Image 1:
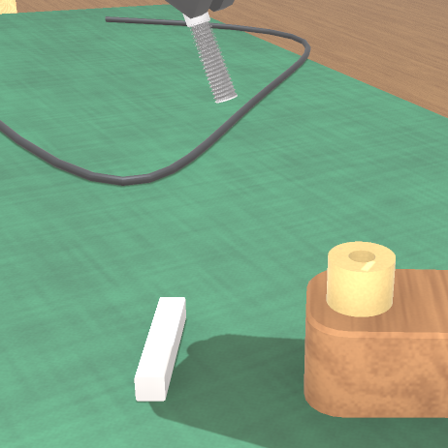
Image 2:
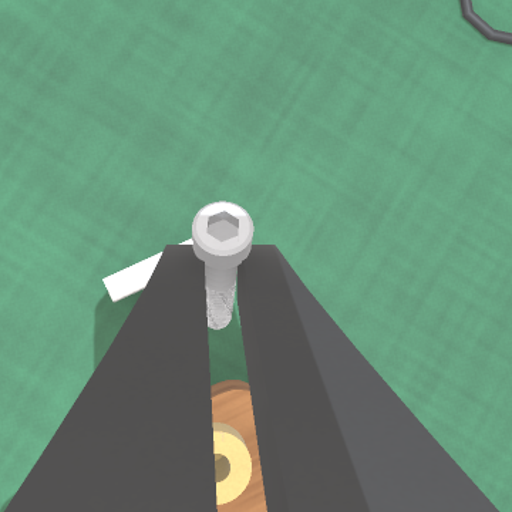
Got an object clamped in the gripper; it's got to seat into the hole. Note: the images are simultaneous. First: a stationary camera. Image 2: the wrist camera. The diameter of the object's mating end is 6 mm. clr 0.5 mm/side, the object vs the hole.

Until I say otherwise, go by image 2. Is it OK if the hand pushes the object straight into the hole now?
No. Swing the object's tail end 21° toward the bottom of the picture, pivoting on its tip. Move the object 1.6 mm to the right and 38.1 mm toward the bottom of the picture. Then slide it straight in.

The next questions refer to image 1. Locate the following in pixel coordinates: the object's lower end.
[226, 99]

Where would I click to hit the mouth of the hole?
[362, 256]

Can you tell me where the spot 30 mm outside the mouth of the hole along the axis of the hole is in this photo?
[368, 147]

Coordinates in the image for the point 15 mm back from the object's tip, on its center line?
[205, 41]

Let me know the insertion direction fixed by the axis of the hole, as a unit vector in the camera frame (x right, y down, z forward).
[-0.08, 0.90, 0.42]

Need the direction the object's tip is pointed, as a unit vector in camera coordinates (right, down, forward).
[0.27, 0.91, 0.31]

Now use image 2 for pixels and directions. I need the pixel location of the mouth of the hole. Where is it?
[216, 467]

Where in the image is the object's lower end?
[217, 315]

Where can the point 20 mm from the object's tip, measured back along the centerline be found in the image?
[219, 275]

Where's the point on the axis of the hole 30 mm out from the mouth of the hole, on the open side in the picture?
[222, 503]

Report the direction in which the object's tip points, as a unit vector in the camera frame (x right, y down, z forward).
[-0.07, 0.46, 0.88]

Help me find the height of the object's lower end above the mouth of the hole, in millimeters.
36.1

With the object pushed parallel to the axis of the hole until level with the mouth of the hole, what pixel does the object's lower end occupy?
[211, 313]

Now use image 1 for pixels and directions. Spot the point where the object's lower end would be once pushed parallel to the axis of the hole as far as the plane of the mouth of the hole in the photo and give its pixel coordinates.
[228, 229]

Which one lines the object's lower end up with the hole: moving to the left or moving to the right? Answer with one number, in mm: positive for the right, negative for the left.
35.0

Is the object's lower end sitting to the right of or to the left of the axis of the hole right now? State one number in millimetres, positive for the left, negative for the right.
35.0

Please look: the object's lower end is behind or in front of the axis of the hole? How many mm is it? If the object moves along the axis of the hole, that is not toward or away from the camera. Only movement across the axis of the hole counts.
15.2 mm behind
